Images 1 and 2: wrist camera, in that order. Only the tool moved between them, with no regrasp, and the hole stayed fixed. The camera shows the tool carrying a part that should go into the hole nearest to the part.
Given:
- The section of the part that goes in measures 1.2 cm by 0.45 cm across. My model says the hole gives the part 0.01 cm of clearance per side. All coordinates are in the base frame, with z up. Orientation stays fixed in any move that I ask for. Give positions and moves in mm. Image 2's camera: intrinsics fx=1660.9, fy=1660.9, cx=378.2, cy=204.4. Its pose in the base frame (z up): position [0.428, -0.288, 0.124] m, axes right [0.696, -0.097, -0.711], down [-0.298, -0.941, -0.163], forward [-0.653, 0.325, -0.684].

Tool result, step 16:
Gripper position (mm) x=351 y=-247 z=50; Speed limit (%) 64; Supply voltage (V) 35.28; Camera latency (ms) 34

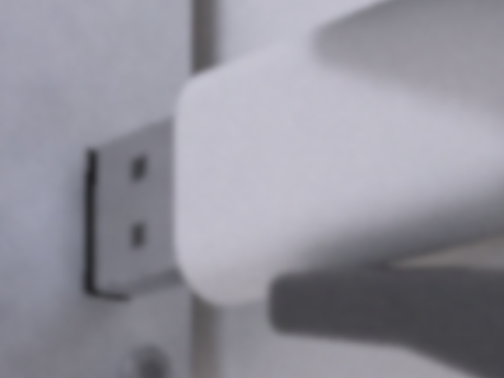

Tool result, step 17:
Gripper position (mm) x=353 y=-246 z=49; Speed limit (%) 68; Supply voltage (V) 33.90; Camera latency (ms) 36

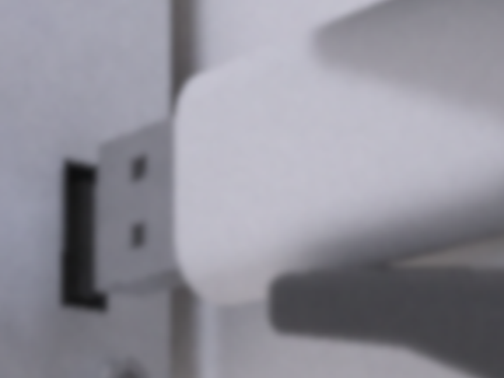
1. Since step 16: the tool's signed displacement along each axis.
x=2 y=1 z=-1
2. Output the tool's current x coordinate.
353 mm
